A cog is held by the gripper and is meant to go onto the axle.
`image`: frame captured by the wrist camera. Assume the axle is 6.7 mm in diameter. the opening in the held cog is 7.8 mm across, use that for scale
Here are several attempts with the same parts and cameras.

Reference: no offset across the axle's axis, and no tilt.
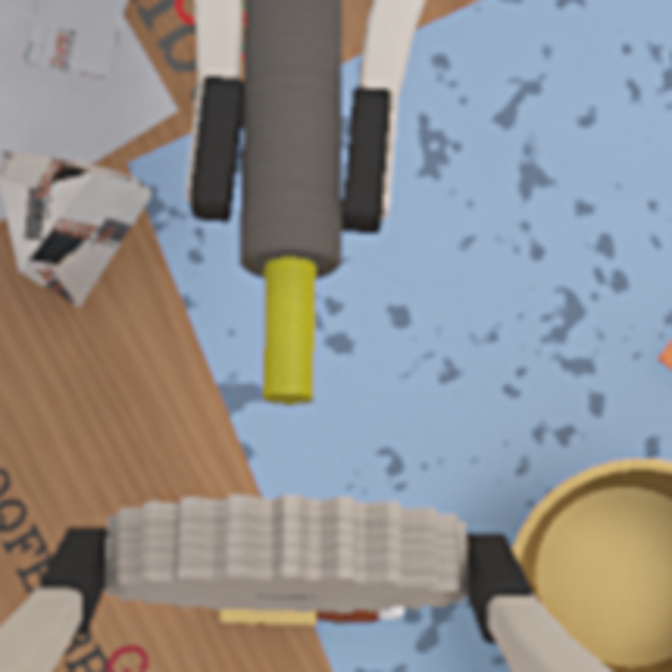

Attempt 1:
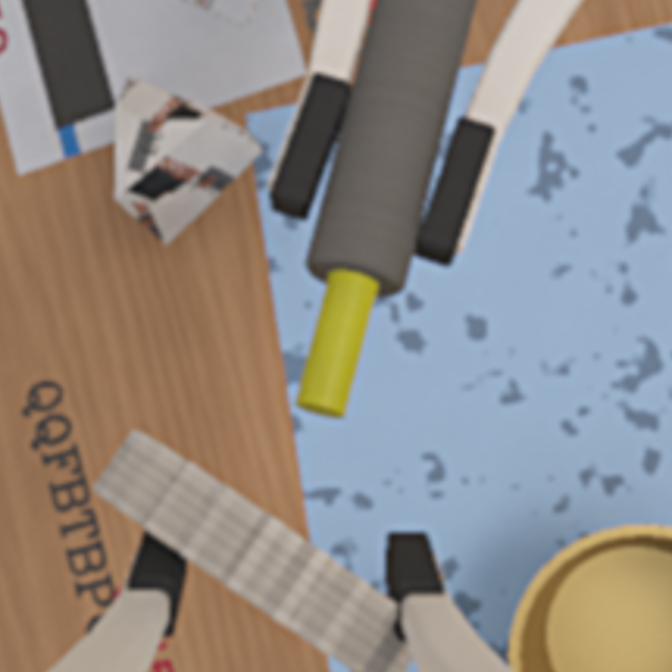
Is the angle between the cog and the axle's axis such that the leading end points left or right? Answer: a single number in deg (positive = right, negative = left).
19

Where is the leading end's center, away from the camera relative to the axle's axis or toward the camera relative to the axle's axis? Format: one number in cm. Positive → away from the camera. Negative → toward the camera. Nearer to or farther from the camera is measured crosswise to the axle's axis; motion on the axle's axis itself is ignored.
-0.1

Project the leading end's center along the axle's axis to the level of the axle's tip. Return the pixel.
[312, 407]

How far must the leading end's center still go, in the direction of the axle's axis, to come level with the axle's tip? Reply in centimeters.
1.6 cm

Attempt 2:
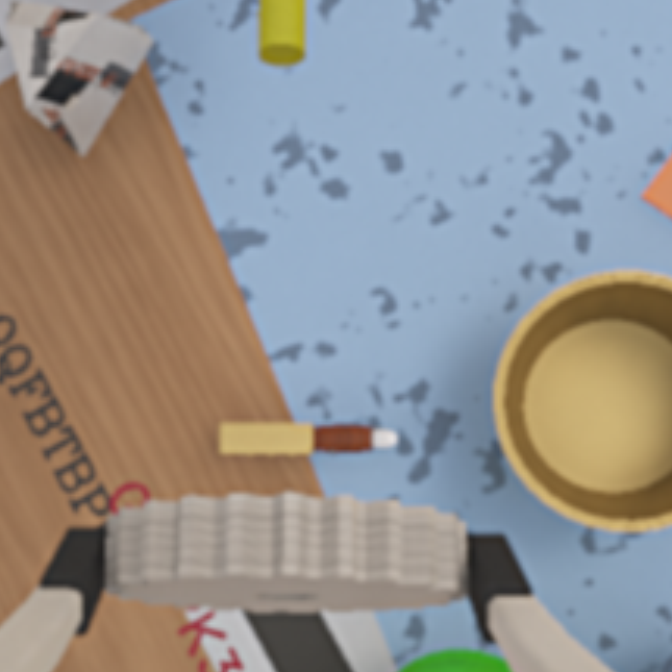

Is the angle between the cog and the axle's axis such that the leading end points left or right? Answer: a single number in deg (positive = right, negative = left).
0

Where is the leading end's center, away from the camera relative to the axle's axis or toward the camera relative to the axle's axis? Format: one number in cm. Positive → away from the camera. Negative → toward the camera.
0.0

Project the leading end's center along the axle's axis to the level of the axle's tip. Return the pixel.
[293, 55]

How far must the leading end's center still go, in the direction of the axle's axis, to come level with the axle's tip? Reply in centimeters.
6.5 cm

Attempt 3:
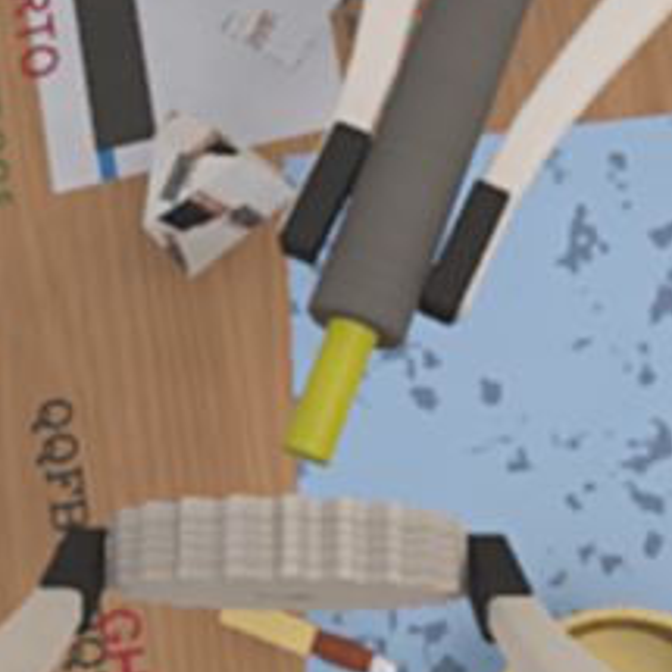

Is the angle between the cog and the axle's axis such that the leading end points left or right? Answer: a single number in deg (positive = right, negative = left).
-20

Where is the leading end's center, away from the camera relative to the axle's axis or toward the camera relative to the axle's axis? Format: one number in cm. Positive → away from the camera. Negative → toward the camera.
-0.1

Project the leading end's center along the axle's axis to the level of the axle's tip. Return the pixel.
[312, 457]

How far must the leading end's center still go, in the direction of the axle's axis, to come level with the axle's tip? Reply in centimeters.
0.9 cm

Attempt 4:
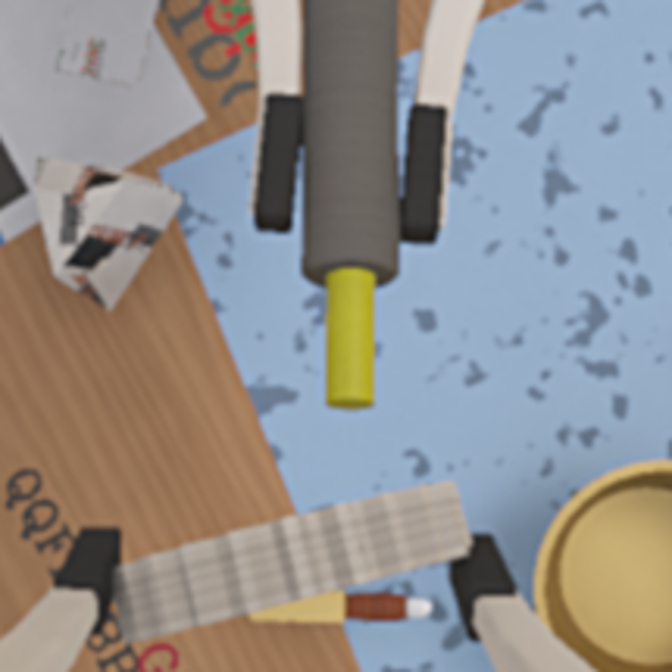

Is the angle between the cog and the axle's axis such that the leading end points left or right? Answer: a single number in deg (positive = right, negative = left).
-15

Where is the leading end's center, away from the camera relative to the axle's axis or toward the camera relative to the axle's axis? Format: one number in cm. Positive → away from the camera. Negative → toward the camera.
-0.7

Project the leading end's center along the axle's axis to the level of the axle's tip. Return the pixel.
[283, 390]

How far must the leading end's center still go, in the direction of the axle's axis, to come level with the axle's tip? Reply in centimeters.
1.8 cm

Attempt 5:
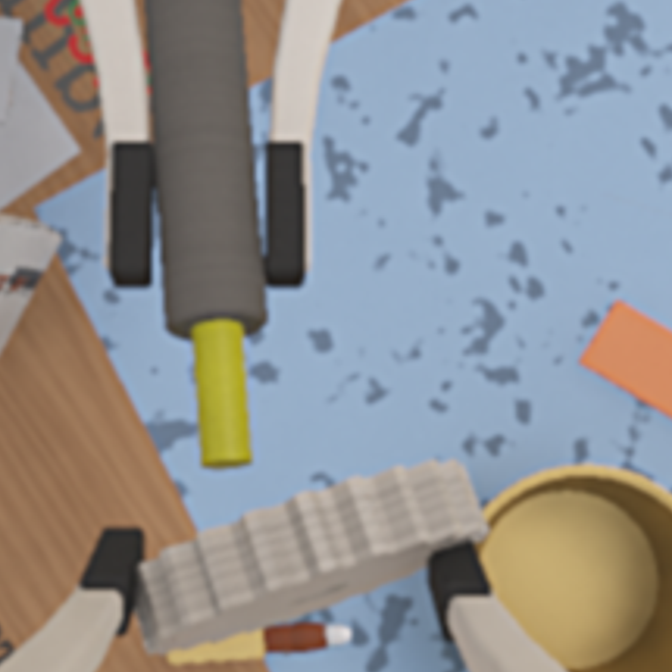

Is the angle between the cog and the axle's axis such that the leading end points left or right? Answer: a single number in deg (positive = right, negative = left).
-14

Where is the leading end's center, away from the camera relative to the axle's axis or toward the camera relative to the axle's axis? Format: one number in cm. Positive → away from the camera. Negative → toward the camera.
0.0

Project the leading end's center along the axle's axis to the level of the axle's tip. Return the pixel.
[290, 459]

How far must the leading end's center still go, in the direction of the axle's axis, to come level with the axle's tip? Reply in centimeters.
0.9 cm

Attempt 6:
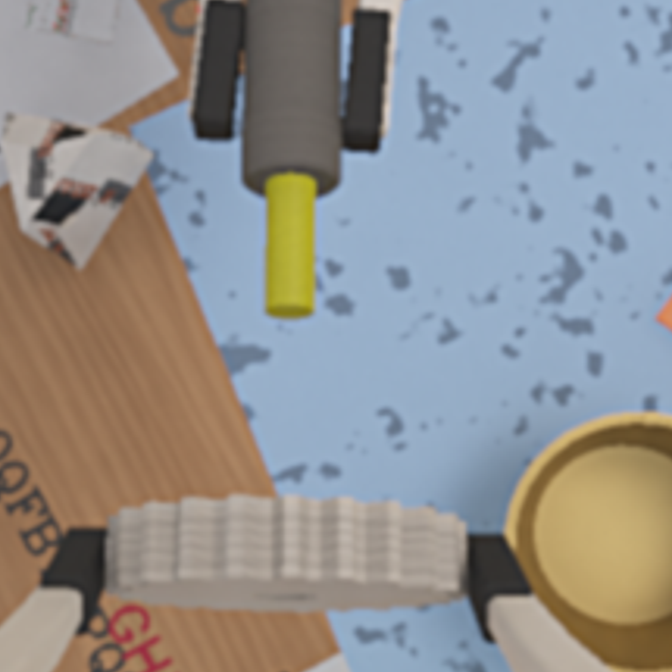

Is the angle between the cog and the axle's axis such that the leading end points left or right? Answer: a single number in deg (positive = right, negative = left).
0

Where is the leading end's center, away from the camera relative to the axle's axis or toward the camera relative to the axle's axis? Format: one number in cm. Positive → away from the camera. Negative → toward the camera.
0.0

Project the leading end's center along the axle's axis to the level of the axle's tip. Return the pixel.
[289, 313]

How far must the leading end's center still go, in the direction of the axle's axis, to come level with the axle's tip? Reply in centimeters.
2.8 cm

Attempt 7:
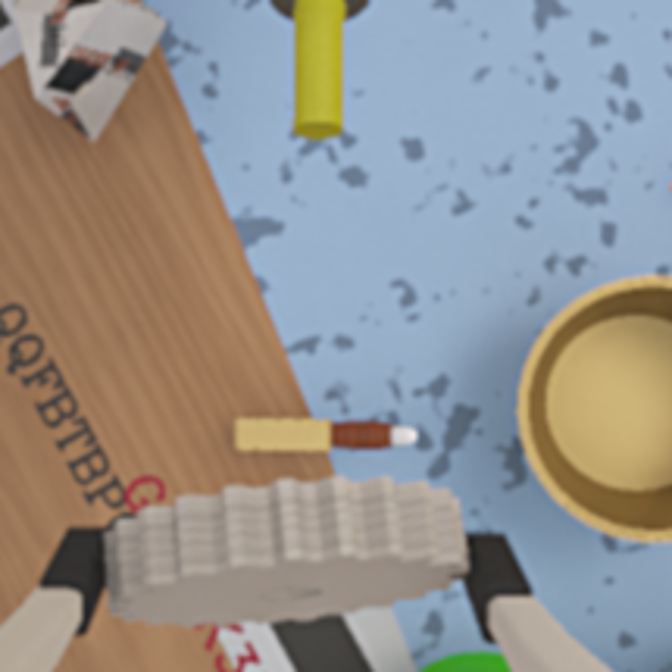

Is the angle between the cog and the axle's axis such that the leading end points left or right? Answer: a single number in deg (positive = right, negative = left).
-7

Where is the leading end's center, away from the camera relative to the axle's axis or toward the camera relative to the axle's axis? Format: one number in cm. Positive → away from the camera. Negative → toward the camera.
0.3

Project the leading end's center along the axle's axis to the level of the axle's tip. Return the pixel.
[287, 139]

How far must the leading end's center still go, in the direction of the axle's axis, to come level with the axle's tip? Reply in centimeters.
5.1 cm
